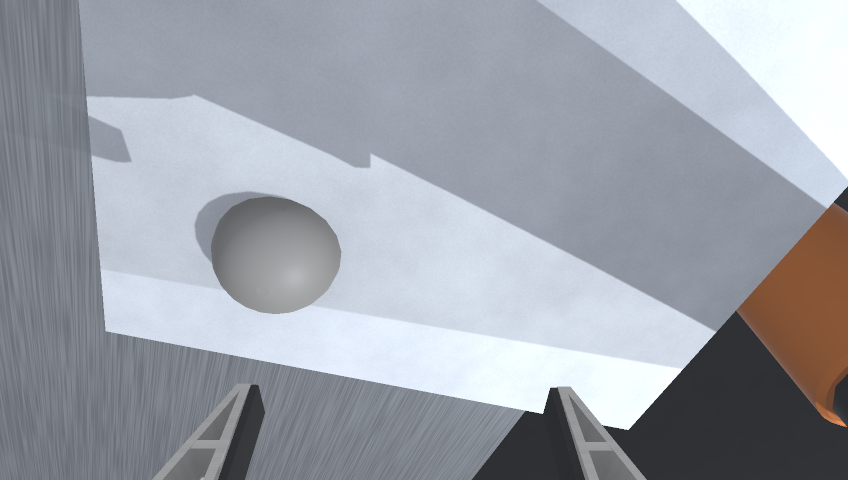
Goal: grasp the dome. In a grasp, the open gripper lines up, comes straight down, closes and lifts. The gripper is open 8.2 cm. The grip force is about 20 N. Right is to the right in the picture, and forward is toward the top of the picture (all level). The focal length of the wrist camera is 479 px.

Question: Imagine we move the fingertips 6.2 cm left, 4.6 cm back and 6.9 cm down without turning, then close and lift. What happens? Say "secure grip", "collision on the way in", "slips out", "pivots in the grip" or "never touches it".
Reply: never touches it
